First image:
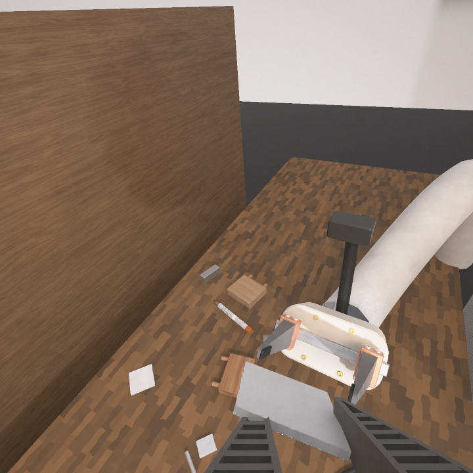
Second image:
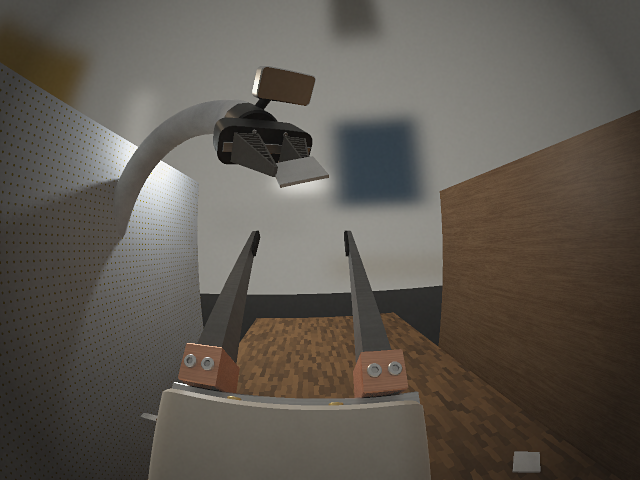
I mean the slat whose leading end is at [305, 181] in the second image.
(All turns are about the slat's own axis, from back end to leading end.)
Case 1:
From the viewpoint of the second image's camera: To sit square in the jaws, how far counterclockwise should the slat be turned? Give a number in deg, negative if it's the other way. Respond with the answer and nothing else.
-18
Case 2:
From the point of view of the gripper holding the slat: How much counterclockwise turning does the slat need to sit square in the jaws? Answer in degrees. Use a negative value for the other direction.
18
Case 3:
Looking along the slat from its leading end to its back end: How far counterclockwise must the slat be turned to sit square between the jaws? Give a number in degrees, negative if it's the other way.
-18
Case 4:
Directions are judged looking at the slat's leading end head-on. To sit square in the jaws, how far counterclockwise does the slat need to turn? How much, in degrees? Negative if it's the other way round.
-18
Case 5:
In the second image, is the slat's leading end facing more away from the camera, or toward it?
toward
